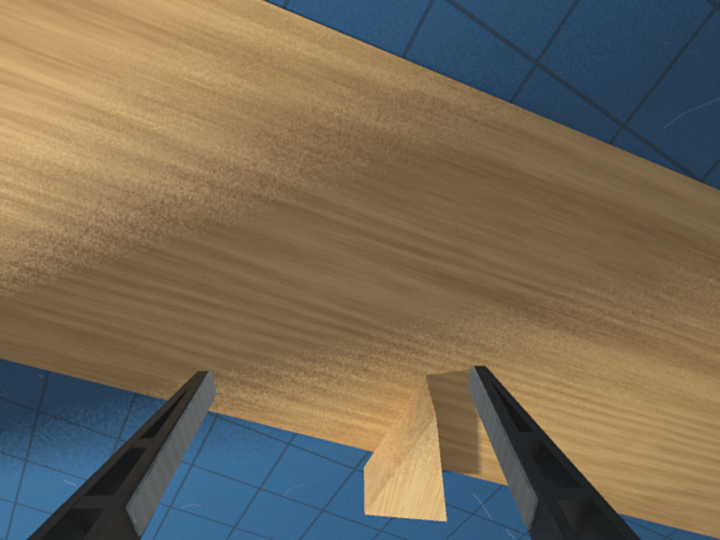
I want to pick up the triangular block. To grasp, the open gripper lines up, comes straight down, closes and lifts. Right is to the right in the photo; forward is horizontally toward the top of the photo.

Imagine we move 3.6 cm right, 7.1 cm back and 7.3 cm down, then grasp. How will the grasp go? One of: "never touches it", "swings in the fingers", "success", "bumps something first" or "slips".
success
